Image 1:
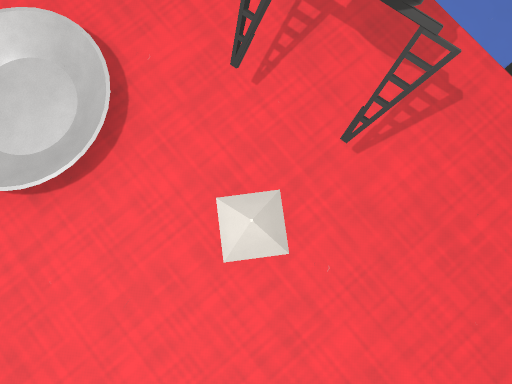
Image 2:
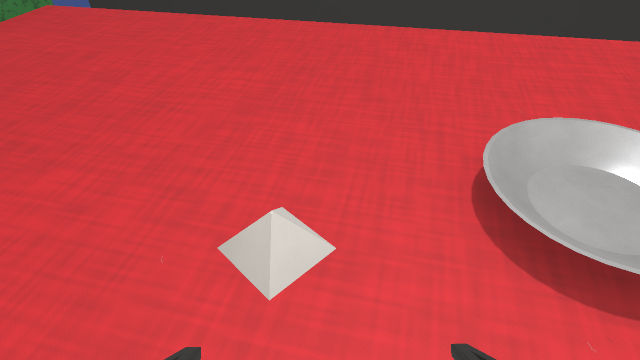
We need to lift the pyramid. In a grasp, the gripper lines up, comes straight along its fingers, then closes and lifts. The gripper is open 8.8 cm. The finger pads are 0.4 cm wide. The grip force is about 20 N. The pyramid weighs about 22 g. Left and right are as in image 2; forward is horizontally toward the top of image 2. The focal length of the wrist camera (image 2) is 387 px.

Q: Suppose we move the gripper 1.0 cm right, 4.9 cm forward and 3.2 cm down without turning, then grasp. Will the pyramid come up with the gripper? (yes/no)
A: no

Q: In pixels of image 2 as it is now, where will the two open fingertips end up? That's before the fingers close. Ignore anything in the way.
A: (257, 289) and (432, 286)

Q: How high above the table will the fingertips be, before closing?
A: 0.6 cm
